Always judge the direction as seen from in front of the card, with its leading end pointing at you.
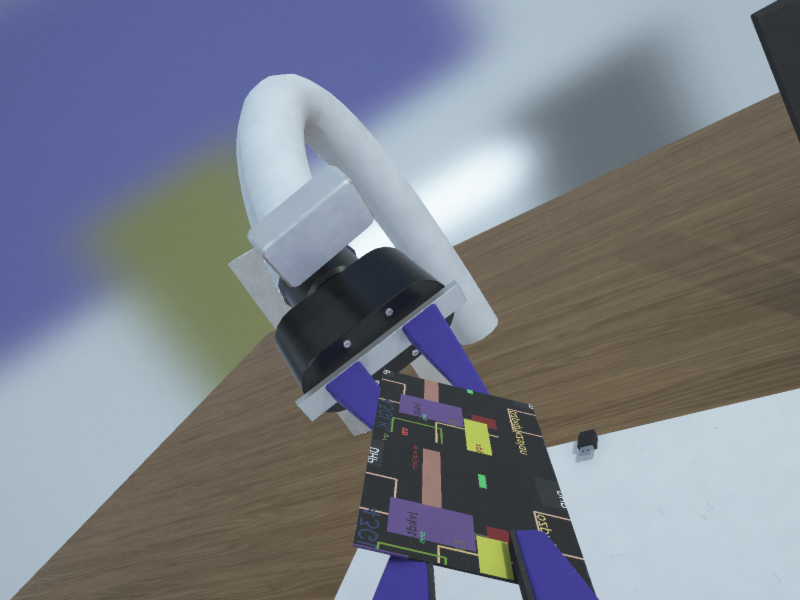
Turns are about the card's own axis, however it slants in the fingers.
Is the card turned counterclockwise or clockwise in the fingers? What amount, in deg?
counterclockwise, 17 deg
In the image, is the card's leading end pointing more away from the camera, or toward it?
away
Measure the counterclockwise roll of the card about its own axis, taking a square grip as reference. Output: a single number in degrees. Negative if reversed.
+17
